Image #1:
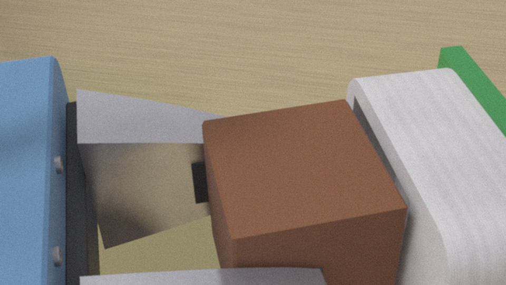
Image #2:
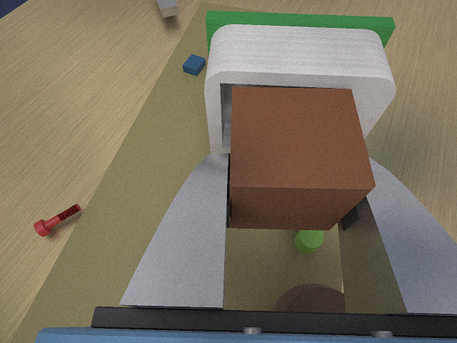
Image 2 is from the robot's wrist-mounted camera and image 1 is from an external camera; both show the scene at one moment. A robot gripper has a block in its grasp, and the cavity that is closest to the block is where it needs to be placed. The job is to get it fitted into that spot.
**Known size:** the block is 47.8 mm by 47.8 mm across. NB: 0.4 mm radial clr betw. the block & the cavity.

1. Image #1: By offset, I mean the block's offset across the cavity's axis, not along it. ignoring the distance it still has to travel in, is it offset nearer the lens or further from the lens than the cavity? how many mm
nearer the lens, 6 mm
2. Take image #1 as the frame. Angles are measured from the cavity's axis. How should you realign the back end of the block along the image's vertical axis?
Tilt it up
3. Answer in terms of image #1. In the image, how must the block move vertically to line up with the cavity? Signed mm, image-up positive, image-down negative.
+1 mm
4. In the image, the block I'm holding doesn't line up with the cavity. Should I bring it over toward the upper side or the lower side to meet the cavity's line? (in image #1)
upper
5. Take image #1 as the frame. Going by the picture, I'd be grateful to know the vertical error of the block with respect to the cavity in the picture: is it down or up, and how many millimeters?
Down, 1 mm
